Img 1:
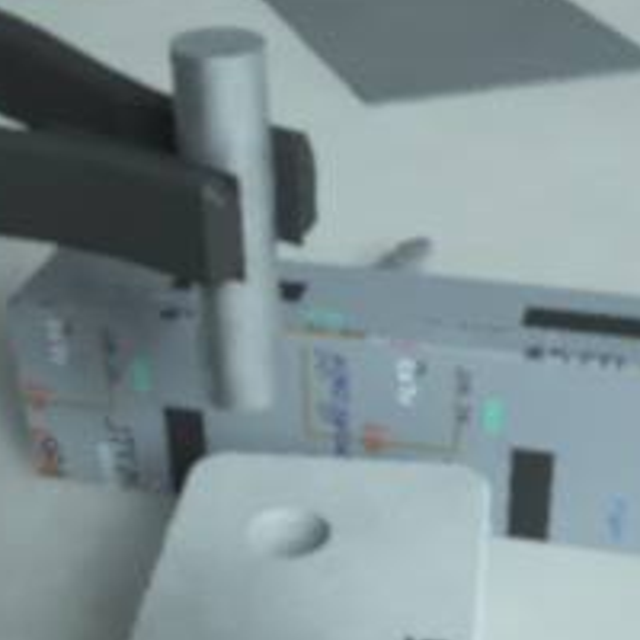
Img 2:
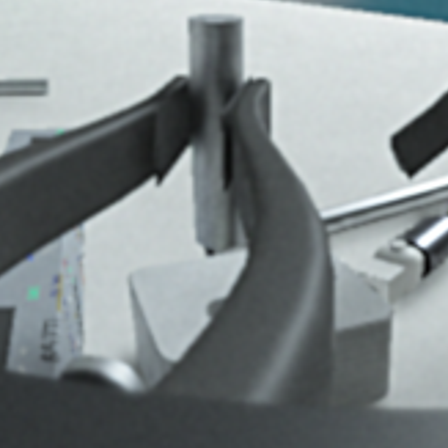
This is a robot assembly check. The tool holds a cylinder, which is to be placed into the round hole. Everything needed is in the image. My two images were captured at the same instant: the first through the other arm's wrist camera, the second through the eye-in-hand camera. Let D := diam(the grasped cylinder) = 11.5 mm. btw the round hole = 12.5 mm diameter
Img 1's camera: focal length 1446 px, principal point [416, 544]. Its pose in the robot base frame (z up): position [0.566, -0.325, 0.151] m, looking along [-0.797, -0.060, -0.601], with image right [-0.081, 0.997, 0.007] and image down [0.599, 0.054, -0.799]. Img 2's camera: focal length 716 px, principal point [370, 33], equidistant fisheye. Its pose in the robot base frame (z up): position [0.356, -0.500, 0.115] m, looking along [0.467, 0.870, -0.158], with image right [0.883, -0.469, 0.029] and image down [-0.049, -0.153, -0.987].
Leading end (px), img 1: [243, 390]
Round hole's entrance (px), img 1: [288, 532]
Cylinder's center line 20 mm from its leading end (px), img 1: [233, 258]
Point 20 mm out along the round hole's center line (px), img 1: [281, 416]
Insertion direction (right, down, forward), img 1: [-0.01, 0.80, 0.60]
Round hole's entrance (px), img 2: [230, 309]
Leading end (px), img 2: [221, 238]
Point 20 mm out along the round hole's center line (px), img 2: [226, 234]
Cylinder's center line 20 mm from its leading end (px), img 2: [218, 151]
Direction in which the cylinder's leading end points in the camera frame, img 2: [-0.03, 0.99, 0.16]
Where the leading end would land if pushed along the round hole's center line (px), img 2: [226, 323]
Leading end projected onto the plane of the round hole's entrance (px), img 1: [252, 518]
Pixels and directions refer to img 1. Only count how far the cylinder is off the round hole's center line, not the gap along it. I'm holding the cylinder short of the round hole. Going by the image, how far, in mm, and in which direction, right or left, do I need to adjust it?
5 mm, right
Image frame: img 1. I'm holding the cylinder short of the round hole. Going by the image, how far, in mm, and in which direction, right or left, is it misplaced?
5 mm, left
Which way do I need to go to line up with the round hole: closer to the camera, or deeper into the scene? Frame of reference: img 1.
Closer to the camera.
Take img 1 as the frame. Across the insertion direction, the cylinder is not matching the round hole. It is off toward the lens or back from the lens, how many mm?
Back from the lens, 4 mm.
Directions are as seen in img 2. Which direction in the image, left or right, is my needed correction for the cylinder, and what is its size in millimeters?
Right, 1 mm
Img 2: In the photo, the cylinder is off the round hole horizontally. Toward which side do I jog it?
The right side
